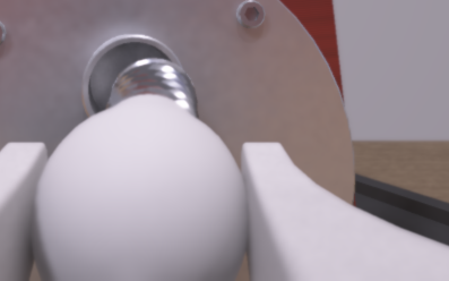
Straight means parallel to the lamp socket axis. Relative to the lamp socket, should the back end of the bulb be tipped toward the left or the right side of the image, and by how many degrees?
Toward the right side, 7 degrees

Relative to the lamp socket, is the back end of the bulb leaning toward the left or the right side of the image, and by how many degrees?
Toward the left side, 7 degrees

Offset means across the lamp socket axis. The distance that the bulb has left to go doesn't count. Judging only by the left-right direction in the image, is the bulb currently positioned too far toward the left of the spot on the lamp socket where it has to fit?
No

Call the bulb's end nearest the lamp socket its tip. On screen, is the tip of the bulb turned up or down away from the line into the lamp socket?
up

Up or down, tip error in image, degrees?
Up 19°

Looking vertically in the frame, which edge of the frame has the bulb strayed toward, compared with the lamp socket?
The bottom edge
